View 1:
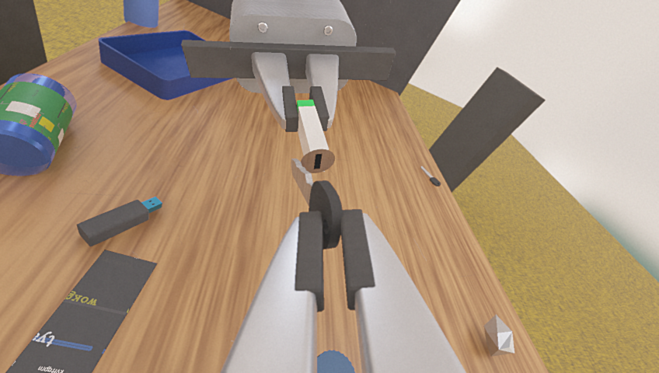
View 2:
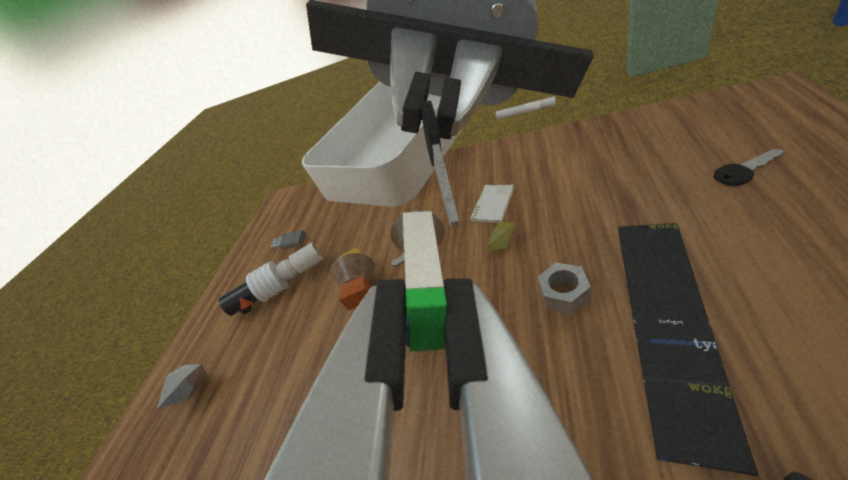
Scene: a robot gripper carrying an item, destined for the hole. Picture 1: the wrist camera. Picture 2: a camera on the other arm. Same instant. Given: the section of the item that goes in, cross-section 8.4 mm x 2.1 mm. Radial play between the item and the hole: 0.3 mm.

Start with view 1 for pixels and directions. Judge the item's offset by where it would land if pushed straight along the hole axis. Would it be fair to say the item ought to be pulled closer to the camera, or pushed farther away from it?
pushed
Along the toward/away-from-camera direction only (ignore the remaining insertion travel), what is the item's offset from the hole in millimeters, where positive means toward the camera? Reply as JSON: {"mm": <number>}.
{"mm": 4.2}
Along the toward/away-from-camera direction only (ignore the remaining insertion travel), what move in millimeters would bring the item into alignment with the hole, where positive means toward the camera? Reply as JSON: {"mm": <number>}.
{"mm": -4.2}
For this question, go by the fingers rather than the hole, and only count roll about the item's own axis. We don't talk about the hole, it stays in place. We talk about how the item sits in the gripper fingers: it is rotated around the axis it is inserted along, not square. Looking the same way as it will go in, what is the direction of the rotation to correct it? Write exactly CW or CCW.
CCW
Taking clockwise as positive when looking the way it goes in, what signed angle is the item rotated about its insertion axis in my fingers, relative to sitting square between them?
11°
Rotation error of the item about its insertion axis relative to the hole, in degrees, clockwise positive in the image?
+7
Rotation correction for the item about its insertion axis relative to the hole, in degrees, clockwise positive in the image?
-7
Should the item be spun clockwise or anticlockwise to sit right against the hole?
anticlockwise
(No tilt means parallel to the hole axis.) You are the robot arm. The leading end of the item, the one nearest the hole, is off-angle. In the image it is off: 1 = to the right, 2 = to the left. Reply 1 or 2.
2
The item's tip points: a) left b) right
a
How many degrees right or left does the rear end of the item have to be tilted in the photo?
10° left.
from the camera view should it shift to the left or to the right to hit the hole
to the right
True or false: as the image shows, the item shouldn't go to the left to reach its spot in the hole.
True
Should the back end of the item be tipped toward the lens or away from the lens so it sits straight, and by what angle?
Away from the lens, 19°
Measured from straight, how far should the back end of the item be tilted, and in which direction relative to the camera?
19°, away from the camera
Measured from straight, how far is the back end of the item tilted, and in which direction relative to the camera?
19°, toward the camera
